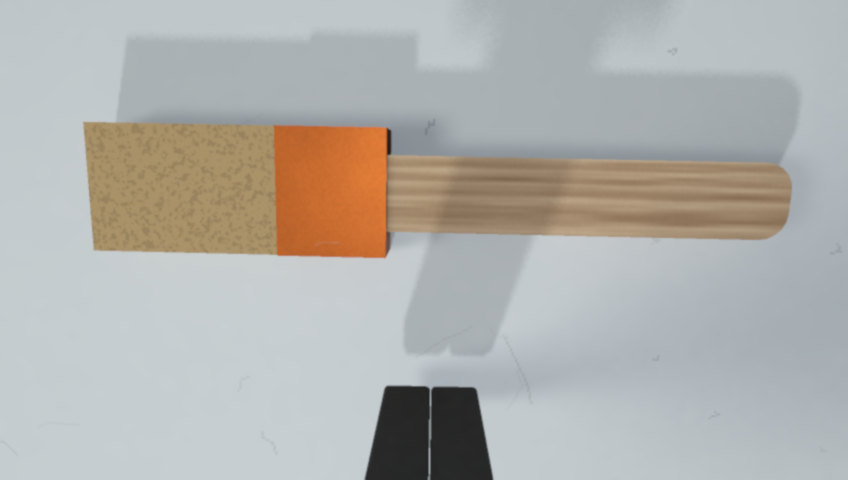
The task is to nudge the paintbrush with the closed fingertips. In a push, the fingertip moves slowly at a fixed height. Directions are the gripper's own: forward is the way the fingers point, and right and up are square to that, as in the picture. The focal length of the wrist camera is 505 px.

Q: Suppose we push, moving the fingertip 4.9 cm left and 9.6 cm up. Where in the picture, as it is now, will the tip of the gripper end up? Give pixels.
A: [224, 10]

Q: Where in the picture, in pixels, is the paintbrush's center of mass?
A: [398, 192]

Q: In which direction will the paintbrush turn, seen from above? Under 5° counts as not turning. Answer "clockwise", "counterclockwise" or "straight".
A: clockwise

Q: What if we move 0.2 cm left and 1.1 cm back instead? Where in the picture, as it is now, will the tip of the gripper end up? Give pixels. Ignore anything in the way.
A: [420, 421]

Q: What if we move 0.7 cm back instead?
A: [430, 412]
